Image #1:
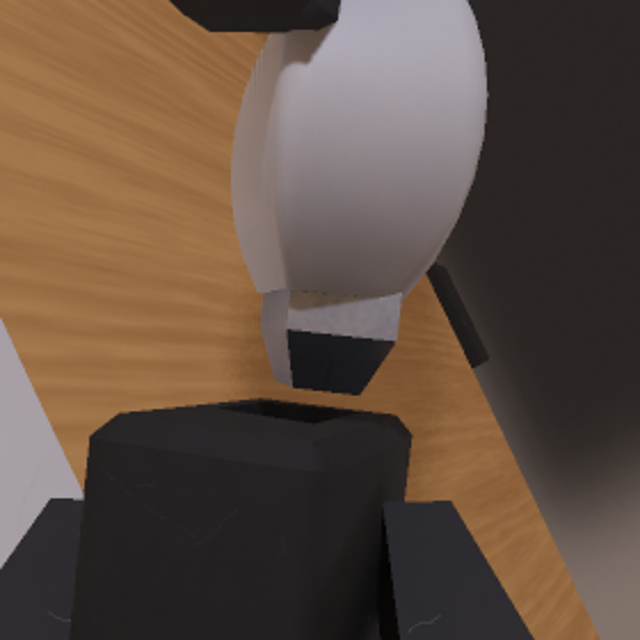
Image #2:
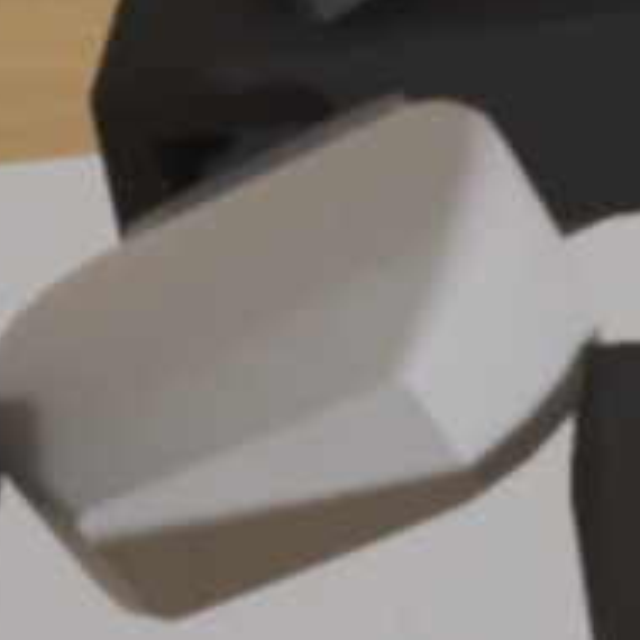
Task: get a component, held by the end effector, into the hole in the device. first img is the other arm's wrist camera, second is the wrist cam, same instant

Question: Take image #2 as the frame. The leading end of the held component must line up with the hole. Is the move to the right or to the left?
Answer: Right
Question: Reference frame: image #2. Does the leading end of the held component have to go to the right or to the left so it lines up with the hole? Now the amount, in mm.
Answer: Right, 1.2 mm
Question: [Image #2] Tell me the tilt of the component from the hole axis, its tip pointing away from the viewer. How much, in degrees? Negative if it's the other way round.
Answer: 0
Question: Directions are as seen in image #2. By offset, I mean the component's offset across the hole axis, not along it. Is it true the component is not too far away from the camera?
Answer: Yes
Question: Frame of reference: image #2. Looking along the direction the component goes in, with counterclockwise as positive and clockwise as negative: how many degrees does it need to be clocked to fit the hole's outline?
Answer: -21°
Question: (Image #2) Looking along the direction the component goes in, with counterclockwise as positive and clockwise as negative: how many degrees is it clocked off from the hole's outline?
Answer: 21°
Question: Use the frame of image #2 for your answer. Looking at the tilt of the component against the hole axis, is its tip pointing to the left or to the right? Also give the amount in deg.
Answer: 0°
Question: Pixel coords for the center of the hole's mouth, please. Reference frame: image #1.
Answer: (291, 411)
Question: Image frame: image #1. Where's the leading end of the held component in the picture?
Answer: (313, 387)
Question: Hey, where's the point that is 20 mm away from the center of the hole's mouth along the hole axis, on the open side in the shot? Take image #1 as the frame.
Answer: (313, 213)
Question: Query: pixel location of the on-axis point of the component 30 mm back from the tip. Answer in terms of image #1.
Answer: (346, 94)
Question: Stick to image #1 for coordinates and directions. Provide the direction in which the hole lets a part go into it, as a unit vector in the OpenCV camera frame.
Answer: [-0.11, 0.99, -0.13]
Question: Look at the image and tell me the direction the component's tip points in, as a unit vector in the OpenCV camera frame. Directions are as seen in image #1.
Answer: [-0.11, 0.99, -0.13]
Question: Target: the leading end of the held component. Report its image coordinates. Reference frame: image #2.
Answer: (294, 174)
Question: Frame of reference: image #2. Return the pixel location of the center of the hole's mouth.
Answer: (308, 177)
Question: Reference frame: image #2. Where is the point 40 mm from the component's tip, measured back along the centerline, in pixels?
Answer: (278, 481)
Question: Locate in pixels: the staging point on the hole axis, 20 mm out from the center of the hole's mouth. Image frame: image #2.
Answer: (303, 307)
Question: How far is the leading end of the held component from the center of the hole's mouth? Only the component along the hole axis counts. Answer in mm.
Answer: 2.6 mm
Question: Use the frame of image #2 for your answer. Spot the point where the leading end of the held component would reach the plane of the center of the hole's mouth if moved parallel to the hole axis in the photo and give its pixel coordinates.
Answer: (295, 159)
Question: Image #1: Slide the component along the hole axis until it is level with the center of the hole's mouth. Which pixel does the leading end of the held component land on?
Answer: (310, 413)
